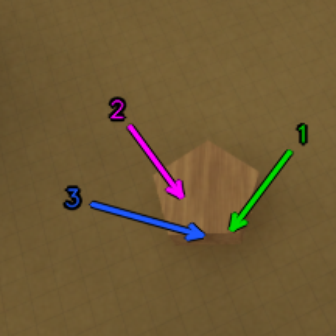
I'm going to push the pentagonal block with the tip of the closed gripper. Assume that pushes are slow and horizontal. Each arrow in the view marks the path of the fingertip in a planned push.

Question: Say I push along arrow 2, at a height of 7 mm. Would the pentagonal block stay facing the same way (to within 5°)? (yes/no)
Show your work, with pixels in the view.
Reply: The push goes from (130, 127) to (180, 195).
In the view, it goes mostly down.
The center of mass is at (208, 196).
The push's line passes left of the center of mass.
Pushing down, left of the center of mass, turns it counterclockwise.
Answer: no
